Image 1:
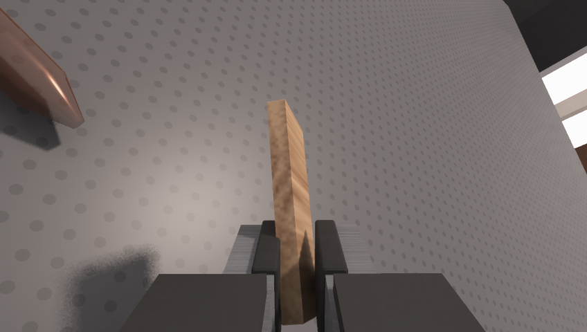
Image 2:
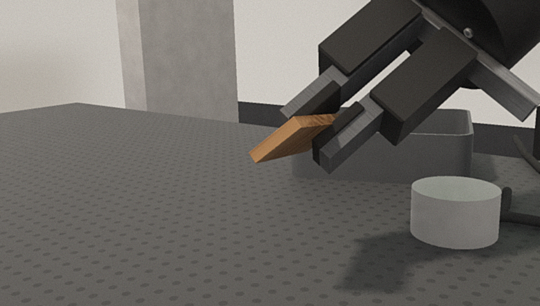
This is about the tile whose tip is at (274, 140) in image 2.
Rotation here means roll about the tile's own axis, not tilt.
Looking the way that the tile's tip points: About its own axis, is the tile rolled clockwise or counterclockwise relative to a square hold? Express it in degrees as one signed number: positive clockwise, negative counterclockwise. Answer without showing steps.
-13
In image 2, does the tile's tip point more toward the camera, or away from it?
Toward
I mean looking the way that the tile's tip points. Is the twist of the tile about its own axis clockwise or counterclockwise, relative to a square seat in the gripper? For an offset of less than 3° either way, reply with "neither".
Counterclockwise
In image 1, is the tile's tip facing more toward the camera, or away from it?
Away
